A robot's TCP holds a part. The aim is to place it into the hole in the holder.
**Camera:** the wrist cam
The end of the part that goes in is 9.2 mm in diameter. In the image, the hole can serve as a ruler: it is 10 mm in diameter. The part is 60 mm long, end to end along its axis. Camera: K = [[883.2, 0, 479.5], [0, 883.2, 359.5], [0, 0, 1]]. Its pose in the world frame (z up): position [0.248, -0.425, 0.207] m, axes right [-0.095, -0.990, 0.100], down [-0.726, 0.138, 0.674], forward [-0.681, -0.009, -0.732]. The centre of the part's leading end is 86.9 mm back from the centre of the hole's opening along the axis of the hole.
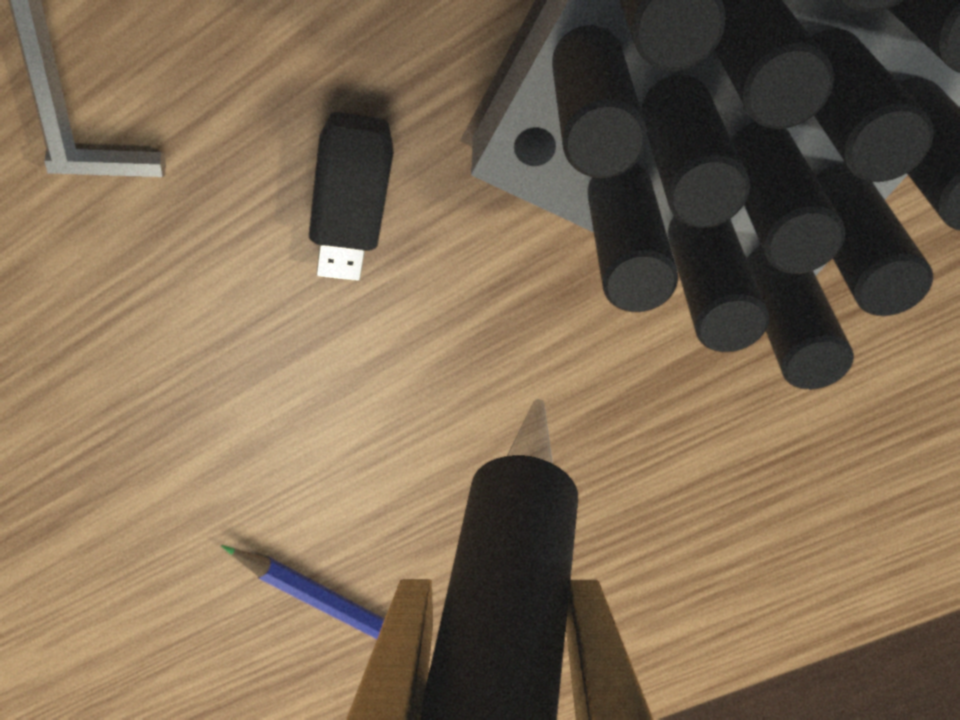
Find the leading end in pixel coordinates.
[538, 403]
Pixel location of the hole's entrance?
[534, 147]
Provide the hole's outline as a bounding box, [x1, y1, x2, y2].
[513, 127, 556, 166]
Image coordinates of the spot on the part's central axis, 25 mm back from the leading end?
[519, 523]
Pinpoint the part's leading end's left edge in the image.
[533, 403]
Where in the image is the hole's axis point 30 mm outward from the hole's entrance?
[539, 211]
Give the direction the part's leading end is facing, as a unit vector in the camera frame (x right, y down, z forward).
[0.16, -0.63, 0.76]
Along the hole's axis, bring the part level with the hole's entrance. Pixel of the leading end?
[525, 157]
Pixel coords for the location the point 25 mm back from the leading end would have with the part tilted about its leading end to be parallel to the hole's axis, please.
[545, 523]
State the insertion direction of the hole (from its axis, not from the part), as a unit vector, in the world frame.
[-0.07, -0.11, -0.99]
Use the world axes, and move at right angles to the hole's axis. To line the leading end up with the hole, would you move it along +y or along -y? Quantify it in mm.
2.5 mm -y
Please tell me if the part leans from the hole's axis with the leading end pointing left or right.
Right
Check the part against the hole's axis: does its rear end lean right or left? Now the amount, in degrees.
8.3° left
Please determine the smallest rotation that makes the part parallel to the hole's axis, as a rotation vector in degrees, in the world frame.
[8, 0, -1]
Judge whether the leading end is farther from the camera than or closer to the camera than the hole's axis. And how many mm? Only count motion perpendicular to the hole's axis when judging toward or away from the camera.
2.6 mm farther
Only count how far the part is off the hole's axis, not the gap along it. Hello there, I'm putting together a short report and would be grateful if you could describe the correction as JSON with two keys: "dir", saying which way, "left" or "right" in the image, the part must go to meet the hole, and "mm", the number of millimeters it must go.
{"dir": "right", "mm": 2.5}
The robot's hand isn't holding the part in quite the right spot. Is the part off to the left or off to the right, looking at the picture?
It's off to the left.
